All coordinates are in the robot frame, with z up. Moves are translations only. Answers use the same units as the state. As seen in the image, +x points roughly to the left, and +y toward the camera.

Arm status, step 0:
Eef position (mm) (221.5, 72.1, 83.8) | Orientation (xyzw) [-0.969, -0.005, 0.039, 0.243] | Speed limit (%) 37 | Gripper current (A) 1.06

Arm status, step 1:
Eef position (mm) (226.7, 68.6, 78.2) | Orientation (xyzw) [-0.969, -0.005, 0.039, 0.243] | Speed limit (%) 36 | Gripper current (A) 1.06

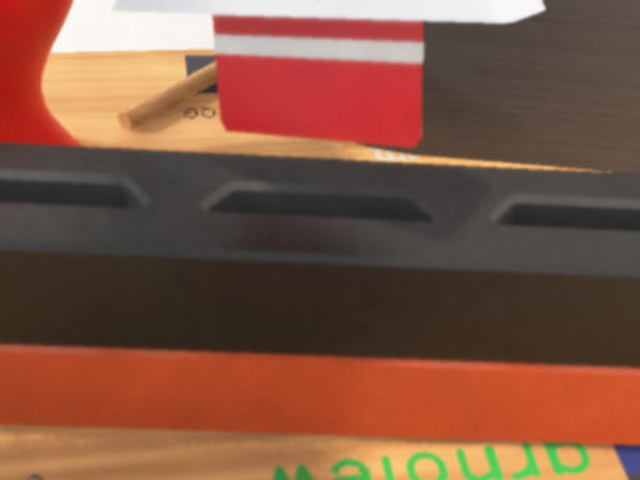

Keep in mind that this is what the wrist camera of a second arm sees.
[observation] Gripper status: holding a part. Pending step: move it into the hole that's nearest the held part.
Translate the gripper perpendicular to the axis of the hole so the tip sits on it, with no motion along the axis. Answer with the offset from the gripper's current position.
(-0.1, 4.9, 0.0)
